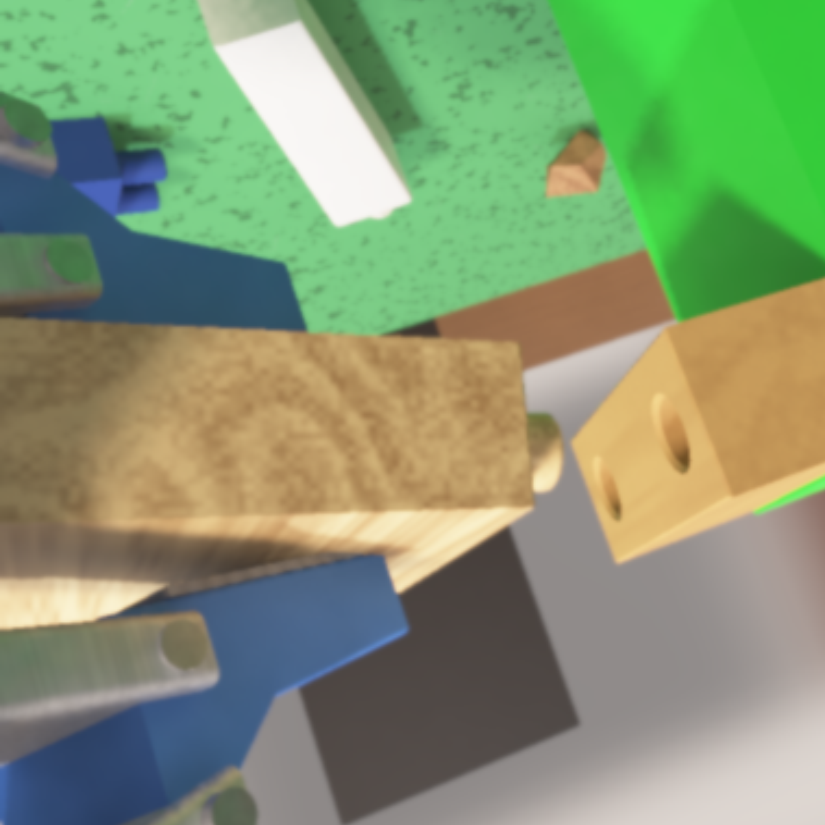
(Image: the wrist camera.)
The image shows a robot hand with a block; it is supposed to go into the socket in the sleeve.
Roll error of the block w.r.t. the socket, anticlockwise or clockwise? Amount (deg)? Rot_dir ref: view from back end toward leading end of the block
1 degree anticlockwise
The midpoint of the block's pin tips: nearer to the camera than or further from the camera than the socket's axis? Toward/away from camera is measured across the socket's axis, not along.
nearer
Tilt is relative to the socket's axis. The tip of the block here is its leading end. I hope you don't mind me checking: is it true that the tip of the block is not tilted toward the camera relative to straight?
Yes
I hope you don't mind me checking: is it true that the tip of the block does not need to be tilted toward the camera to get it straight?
No
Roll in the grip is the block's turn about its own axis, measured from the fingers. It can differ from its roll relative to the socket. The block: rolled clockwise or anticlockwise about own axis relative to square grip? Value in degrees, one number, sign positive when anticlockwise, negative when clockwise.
-1
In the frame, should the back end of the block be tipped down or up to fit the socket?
down
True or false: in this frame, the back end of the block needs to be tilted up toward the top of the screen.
False
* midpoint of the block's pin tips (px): (494, 491)
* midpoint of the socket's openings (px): (635, 464)
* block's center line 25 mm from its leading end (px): (292, 496)
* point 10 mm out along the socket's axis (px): (575, 485)
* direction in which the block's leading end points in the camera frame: [0.87, 0.04, 0.50]
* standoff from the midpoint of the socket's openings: 24.8 mm
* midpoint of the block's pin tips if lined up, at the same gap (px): (480, 518)
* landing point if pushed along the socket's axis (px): (664, 433)
